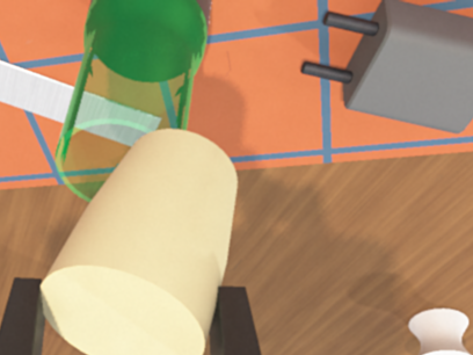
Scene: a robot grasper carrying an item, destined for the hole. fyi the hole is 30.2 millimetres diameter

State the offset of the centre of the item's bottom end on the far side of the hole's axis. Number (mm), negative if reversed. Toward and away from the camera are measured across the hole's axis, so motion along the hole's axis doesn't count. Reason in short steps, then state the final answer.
Leading end at (181, 174), hole at (117, 168)
Gap along the axis ≈ 20.9 mm
Pushed straight in, it lands at (189, 111)
Its miss has a component of 68.5 px toward the camera
Scale that way ≈ 3.01 px/mm
Offset = 68.5 / 3.01 = 22.8 mm
Answer: -22.8
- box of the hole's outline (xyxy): [60, 123, 174, 207]
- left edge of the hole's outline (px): (60, 158)
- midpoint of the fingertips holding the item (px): (128, 302)
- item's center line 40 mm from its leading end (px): (121, 320)
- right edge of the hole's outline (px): (173, 178)
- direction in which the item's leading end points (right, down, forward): [0.33, -0.75, 0.57]
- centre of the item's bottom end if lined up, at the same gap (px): (104, 229)
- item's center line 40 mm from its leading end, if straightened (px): (160, 332)
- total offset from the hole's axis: 27.4 mm
